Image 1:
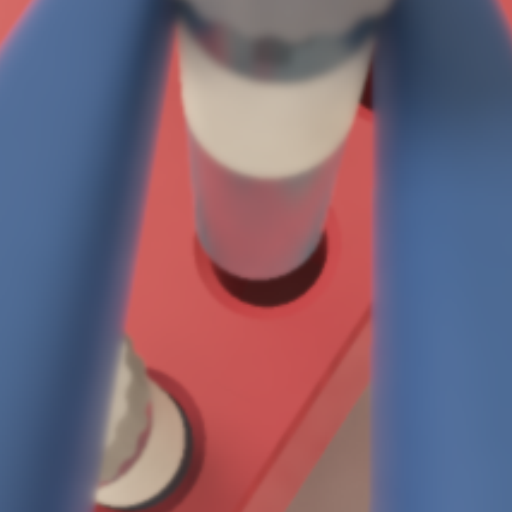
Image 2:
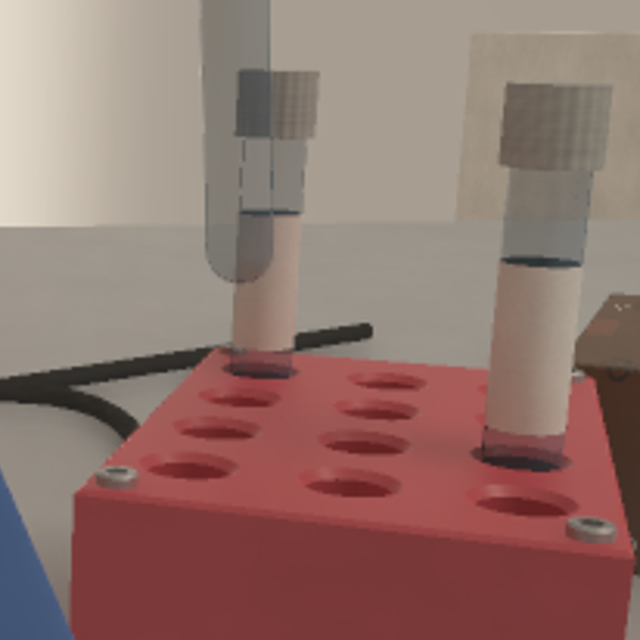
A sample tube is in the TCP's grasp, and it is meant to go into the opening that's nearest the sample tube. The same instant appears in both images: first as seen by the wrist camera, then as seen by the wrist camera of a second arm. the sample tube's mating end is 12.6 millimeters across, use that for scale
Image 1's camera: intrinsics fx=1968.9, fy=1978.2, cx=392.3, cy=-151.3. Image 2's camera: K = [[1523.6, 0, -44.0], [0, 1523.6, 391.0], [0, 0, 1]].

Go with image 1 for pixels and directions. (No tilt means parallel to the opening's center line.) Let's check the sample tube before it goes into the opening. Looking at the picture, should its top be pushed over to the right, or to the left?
Left
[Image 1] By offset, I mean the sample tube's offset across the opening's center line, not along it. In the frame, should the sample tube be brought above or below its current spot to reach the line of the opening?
Above
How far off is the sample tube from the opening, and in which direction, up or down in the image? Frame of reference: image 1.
1.7 mm down
